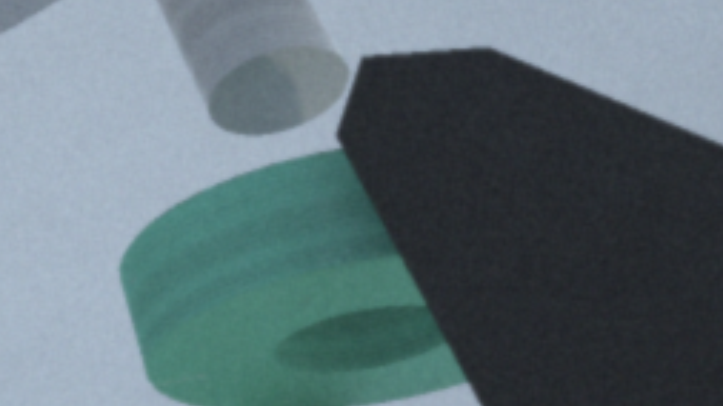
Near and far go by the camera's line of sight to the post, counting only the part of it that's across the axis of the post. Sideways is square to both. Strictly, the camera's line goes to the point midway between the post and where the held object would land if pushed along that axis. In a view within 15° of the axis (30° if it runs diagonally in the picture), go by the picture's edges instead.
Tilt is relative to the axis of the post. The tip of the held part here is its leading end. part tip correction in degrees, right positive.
-6
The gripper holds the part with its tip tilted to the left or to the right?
The tip is tilted to the right.
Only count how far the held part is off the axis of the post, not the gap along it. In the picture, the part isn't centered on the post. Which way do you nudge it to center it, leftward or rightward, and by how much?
Rightward, 1.6 mm
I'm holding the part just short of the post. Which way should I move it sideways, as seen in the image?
Right.
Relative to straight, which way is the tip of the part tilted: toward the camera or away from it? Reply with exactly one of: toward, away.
toward
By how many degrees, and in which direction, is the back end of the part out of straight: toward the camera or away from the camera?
7°, away from the camera
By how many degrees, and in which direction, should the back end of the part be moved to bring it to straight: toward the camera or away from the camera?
7°, toward the camera
